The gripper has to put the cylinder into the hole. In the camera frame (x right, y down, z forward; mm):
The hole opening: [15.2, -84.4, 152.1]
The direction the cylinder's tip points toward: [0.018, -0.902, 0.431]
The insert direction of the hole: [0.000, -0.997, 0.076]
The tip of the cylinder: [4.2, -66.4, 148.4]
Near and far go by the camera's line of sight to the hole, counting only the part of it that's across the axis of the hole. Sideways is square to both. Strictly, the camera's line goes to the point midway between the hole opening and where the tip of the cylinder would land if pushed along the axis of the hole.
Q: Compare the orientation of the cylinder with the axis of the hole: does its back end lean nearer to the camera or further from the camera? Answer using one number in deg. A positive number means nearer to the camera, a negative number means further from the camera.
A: 21

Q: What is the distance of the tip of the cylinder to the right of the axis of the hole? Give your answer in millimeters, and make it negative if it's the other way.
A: -10.8

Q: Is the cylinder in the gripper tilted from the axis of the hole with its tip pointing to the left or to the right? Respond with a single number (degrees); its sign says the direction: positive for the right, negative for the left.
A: 0

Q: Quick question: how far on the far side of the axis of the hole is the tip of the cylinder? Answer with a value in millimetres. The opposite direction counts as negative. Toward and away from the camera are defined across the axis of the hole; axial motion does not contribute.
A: -3.1
